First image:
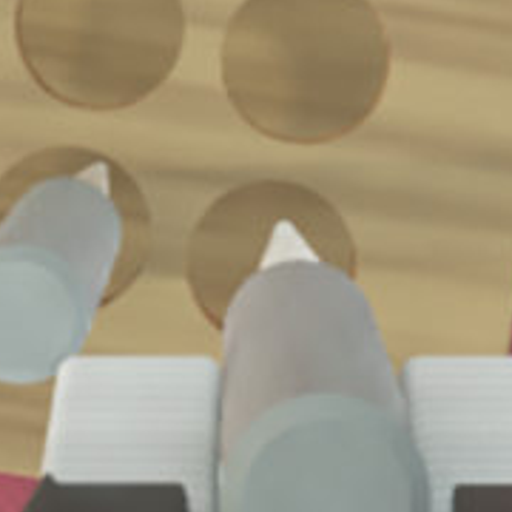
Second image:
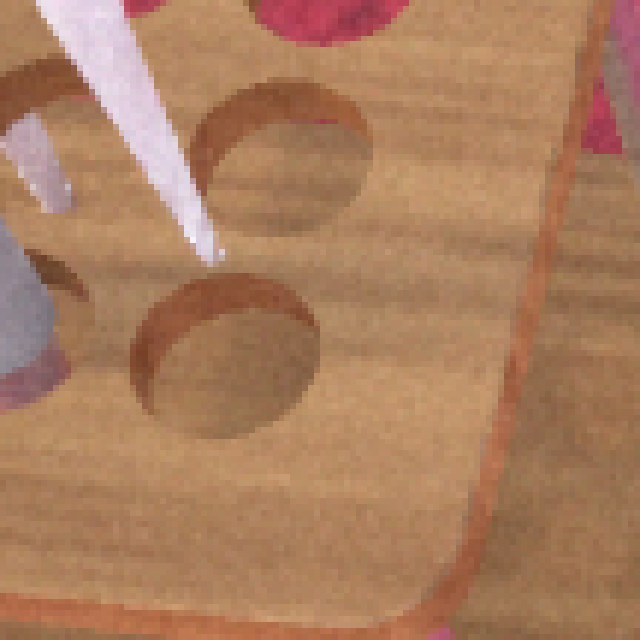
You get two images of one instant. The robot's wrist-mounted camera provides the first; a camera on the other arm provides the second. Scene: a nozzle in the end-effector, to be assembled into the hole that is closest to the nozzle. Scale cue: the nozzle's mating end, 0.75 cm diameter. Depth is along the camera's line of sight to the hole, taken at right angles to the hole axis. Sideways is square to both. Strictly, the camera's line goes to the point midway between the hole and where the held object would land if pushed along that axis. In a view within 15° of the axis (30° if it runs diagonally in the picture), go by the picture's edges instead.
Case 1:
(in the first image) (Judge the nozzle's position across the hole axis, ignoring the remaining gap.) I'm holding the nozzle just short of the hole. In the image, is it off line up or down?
up

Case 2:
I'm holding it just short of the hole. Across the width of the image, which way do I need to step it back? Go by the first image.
To the left.

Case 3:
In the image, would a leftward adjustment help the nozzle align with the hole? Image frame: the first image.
Yes

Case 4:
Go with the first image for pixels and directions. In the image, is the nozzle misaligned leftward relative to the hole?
No
